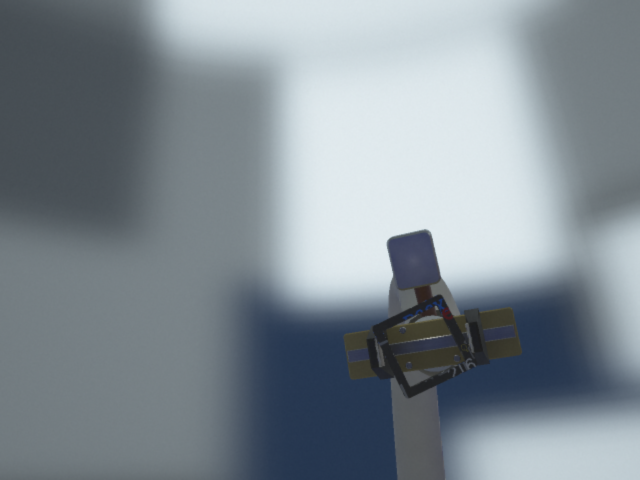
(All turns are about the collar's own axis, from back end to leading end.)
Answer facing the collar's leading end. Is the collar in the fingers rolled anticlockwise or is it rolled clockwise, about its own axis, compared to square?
Anticlockwise
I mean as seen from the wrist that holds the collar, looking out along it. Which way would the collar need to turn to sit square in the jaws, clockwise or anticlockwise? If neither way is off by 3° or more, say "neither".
Anticlockwise
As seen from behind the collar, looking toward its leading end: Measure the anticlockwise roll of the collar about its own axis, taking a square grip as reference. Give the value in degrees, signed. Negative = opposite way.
-17
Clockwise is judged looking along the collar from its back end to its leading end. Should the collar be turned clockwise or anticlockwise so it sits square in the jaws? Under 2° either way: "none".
Anticlockwise
